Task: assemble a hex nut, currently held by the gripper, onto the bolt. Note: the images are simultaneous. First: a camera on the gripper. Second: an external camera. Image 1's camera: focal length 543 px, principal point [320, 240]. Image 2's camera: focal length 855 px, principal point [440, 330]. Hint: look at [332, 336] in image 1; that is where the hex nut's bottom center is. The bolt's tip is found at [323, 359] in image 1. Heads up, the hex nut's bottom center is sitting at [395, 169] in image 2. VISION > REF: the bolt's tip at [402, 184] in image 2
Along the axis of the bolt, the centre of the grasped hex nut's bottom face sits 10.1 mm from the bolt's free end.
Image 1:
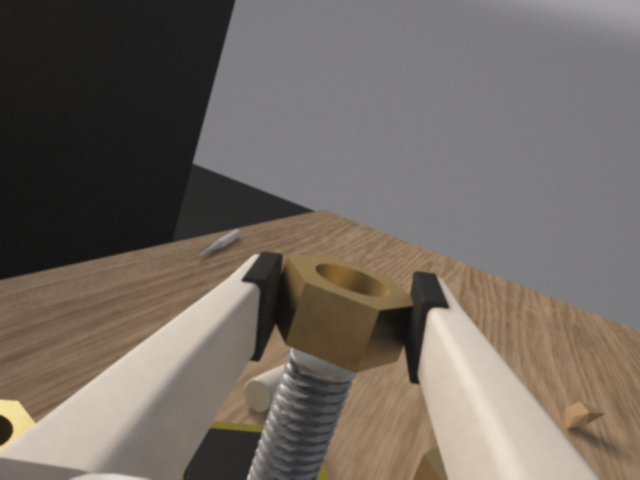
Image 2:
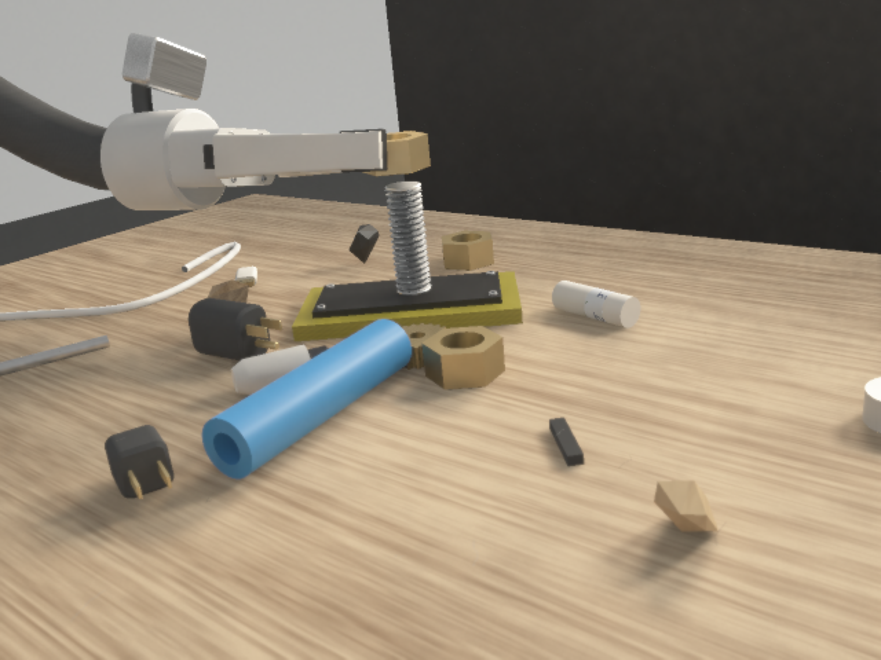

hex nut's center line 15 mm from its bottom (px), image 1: [346, 294]
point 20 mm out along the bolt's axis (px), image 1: [342, 305]
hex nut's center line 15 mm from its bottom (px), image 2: [393, 145]
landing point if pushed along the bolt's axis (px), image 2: [397, 184]
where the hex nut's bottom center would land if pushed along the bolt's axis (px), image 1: [322, 364]
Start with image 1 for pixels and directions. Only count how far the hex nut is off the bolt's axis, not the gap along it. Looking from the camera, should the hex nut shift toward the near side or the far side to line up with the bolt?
Far side
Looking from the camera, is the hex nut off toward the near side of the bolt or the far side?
Near side
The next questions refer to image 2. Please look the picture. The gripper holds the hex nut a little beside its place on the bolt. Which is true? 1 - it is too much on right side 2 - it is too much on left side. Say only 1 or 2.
2
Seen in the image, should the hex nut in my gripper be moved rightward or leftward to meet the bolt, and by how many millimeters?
Rightward, 3.2 mm
